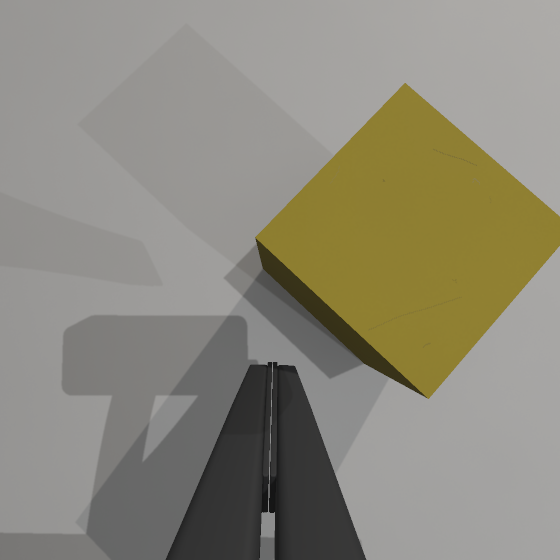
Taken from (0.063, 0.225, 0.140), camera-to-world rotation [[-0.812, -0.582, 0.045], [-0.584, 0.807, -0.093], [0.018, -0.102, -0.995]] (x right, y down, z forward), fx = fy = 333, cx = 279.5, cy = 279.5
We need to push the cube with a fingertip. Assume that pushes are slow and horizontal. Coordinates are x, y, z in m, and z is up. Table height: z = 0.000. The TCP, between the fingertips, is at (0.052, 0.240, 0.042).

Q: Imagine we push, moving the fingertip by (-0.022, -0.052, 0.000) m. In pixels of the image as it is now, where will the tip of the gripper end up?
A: (433, 275)

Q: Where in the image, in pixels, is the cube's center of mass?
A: (380, 253)

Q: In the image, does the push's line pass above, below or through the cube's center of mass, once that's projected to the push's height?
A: Below it

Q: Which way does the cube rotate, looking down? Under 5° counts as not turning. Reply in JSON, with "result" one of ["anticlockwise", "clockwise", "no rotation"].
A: {"result": "anticlockwise"}
